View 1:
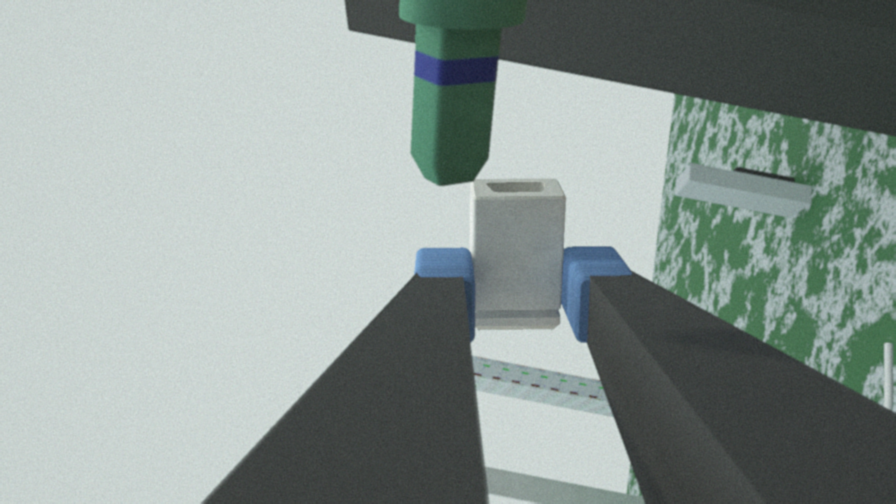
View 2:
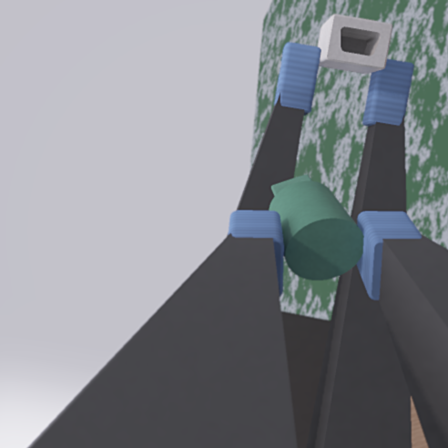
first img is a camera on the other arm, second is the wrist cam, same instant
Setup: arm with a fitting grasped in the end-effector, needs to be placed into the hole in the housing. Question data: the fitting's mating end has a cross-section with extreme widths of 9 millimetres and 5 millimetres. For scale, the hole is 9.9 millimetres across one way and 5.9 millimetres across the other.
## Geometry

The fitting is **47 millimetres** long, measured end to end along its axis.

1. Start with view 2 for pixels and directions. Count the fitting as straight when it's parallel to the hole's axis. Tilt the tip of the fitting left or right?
Right
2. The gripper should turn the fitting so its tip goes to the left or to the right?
So the tip goes to the right.
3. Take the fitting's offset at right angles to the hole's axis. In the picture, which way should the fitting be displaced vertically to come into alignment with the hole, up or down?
Up
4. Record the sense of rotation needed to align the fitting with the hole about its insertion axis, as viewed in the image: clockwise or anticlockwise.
clockwise
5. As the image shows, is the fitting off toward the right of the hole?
No
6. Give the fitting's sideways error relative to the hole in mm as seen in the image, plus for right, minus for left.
-17.0 mm
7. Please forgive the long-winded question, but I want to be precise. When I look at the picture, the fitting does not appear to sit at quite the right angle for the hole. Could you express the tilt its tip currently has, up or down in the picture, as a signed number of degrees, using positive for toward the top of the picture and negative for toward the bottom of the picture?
+7.7°
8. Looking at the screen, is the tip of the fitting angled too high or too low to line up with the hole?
Too high
